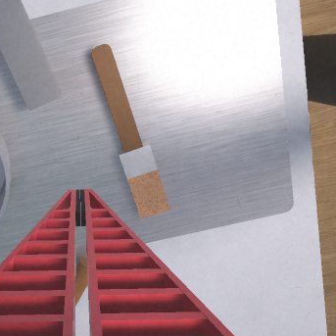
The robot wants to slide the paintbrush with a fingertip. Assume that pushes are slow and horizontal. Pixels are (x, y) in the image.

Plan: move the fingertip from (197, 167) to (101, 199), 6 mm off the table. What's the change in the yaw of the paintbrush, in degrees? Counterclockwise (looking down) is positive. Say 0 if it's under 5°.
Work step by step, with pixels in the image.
In the image, it goes mostly left.
The center of mass is at (131, 143).
The push's line passes below the center of mass.
Pushing left, below the center of mass, turns it clockwise.
Answer: -38
